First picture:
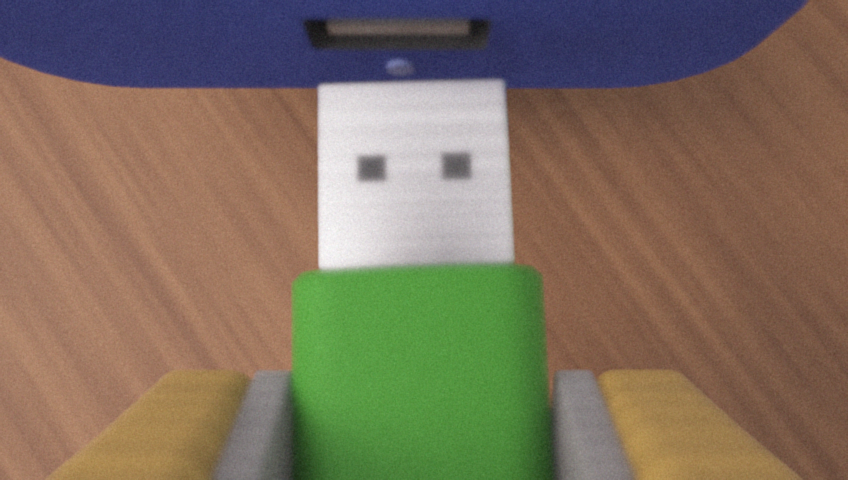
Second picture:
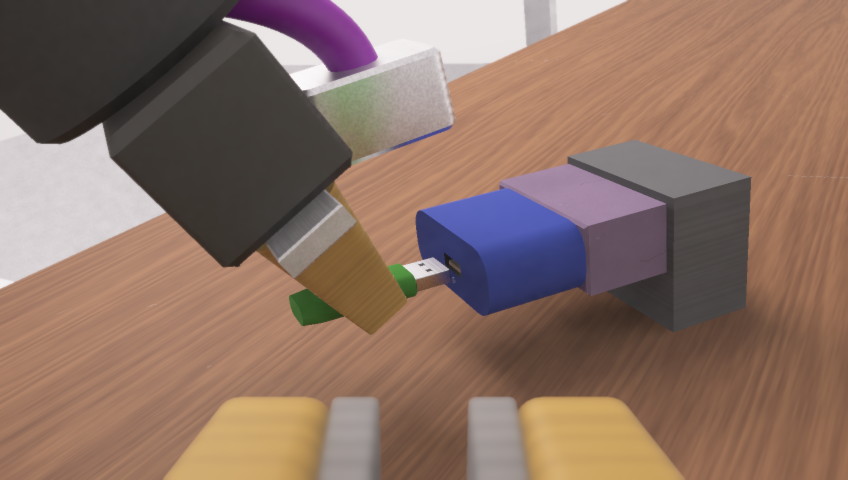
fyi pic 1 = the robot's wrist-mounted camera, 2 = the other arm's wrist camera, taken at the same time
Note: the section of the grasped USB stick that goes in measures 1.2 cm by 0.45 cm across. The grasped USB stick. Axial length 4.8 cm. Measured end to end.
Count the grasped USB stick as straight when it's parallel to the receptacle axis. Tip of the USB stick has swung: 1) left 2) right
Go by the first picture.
1
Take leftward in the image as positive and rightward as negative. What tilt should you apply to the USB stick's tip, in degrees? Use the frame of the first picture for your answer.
-2°
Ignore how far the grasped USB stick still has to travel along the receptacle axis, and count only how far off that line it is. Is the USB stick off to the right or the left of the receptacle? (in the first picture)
It's off to the right.
